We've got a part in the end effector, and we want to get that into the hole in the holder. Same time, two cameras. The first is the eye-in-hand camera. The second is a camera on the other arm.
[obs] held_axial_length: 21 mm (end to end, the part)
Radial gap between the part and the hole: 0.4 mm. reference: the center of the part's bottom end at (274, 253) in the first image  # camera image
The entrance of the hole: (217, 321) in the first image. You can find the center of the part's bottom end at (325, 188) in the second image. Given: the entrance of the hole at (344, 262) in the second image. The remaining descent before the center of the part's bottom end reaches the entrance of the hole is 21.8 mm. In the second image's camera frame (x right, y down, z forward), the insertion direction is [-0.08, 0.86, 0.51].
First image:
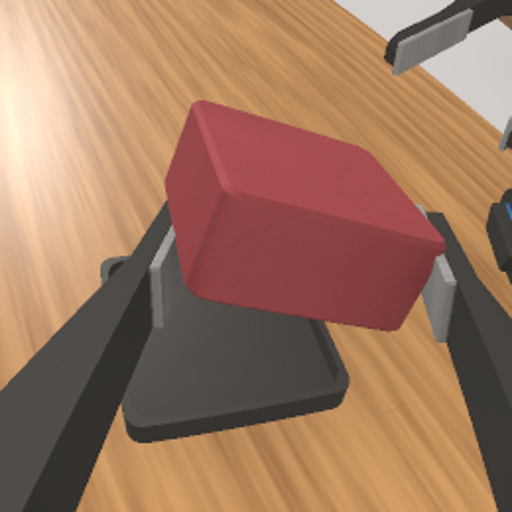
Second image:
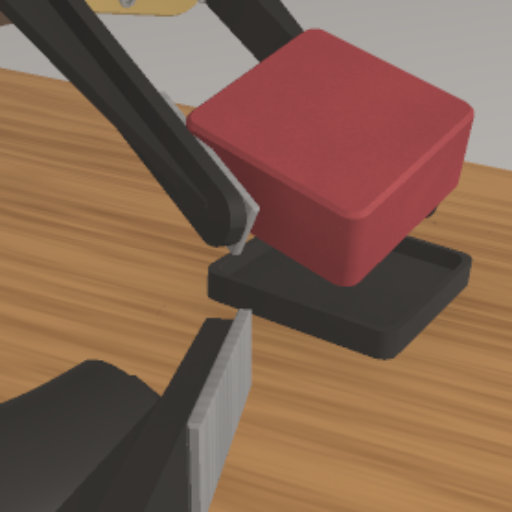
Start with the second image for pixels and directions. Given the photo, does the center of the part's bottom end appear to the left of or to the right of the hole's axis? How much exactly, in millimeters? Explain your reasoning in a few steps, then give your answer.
Lower end at (325, 188), hole at (344, 262)
Gap along the axis ≈ 21.8 mm
Pushed straight in, it lands at (317, 275)
Its miss has a component of 25.9 px to the left
Scale that way ≈ 4.22 px/mm
Offset = 25.9 / 4.22 = 6.1 mm
=> Left, 6.1 mm
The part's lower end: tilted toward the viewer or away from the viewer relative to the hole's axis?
Away
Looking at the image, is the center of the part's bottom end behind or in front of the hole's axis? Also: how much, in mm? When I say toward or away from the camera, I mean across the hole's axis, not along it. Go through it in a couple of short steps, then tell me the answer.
The second image: lower end at (325, 188), hole at (344, 262)
The first image: lower end at (274, 253), hole at (217, 321)
Let g be the gap along the axis, d the offset away from the second image's camera, and s the offset to the right in the second image
s ≈ -6.1 mm
In the second image it looks 15.9 mm out along the axis: 0.9 g + 0.44 d + 0.01 s = 15.9
In the first image it looks 15.1 mm out along the axis: 0.64 g - 0.53 d + 0.55 s = 15.1
Solving: g = 21.9 mm, d = -8.4 mm
=> In front, 8.4 mm
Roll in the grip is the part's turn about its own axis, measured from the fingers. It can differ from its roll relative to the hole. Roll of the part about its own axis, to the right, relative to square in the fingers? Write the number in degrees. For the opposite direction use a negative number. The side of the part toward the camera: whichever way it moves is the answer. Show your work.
Across its lower end, its midline runs from (251, 145) to (405, 233)
Square in the fingers, that would run from (273, 133) to (383, 248)
So it's rolled about 18° to the right
=> 18
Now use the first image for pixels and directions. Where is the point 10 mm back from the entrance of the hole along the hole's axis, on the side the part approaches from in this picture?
(220, 291)
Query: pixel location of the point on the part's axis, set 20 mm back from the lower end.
(312, 169)
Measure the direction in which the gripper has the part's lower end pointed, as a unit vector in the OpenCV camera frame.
[-0.36, 0.84, 0.40]
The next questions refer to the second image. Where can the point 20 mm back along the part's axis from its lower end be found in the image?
(332, 115)
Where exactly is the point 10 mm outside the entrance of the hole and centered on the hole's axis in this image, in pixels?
(349, 224)
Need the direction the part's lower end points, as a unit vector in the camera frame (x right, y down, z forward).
[-0.06, 0.62, 0.78]
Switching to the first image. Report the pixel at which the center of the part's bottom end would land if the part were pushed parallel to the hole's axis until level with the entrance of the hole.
(262, 320)
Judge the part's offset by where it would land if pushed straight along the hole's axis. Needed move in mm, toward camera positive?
2.0 mm
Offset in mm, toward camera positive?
-2.0 mm
